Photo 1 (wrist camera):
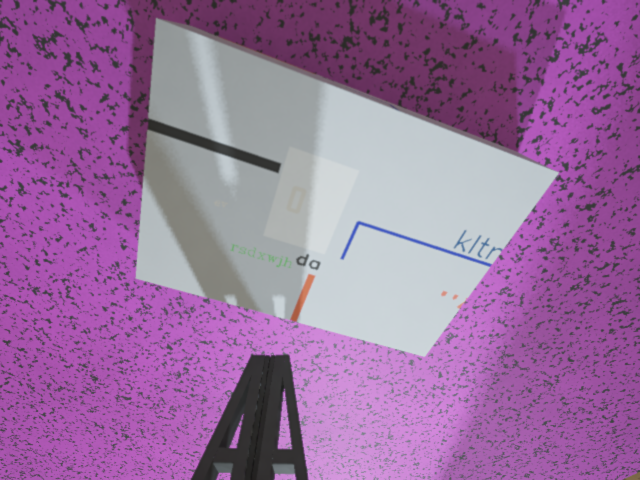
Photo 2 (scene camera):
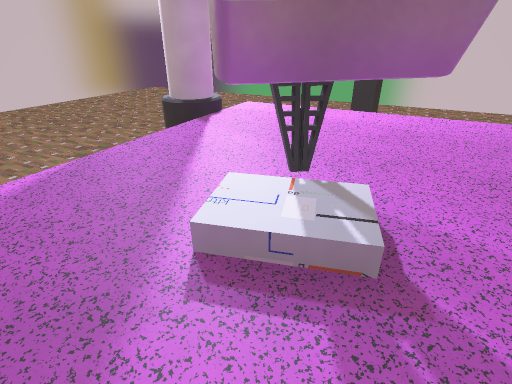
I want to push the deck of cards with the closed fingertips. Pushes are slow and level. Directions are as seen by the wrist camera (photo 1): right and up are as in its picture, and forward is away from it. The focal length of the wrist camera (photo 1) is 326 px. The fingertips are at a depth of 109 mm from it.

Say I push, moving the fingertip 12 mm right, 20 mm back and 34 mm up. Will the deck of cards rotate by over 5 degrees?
No
